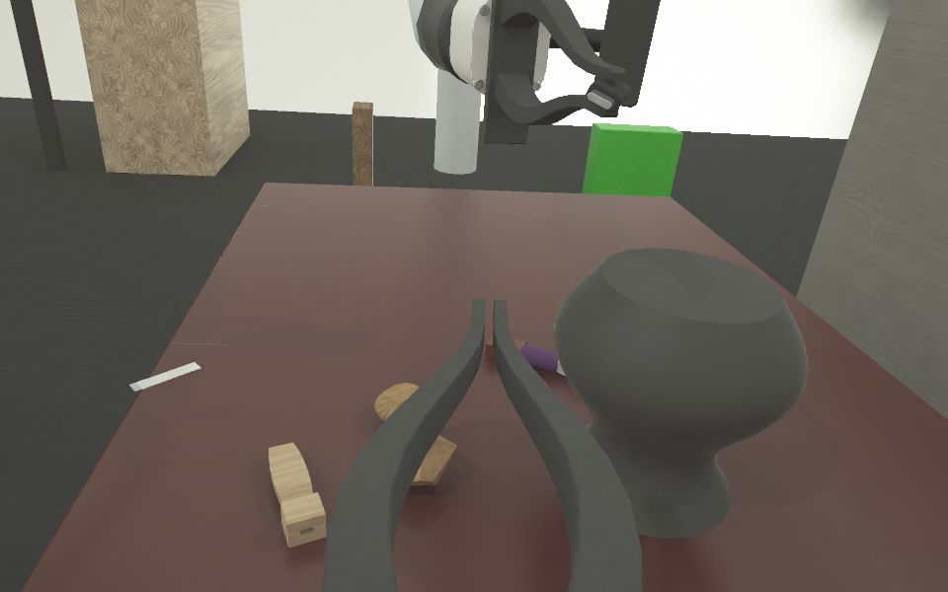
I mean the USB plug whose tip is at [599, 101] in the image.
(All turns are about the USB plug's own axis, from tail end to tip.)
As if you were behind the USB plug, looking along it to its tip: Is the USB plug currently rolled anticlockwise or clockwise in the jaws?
anticlockwise
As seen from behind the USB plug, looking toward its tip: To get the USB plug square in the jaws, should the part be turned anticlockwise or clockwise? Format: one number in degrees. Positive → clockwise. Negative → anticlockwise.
20.3
